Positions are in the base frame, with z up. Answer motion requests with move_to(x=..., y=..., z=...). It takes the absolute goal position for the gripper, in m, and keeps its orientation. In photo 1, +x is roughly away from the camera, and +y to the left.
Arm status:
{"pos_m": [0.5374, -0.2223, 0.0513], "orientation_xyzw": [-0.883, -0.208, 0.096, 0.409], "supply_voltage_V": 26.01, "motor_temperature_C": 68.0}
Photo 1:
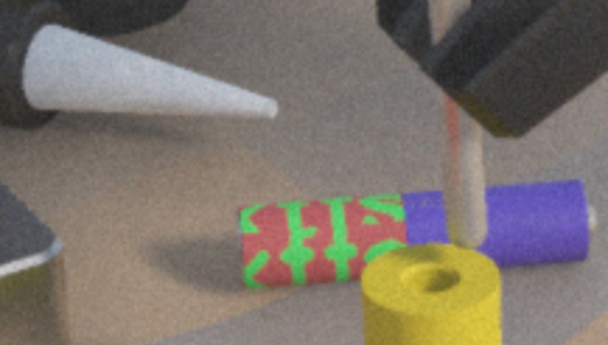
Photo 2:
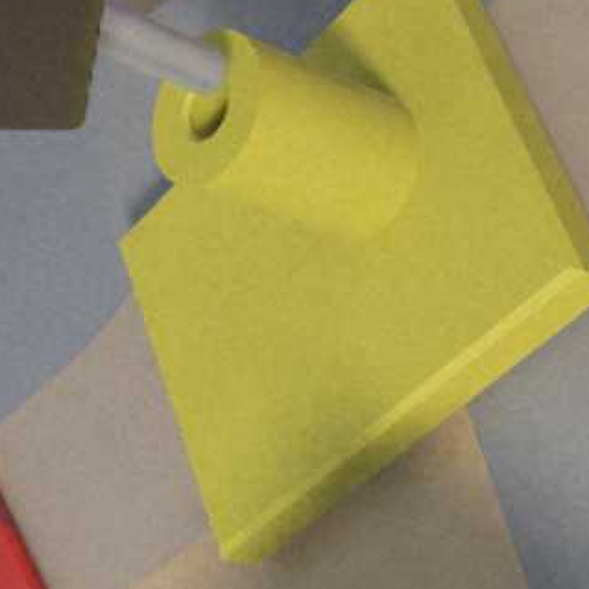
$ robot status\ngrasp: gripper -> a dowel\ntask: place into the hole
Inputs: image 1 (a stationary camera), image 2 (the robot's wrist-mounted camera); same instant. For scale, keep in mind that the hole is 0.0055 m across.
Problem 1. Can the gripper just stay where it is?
move_to(x=0.5374, y=-0.2223, z=0.0513)

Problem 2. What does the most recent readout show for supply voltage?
26.01 V
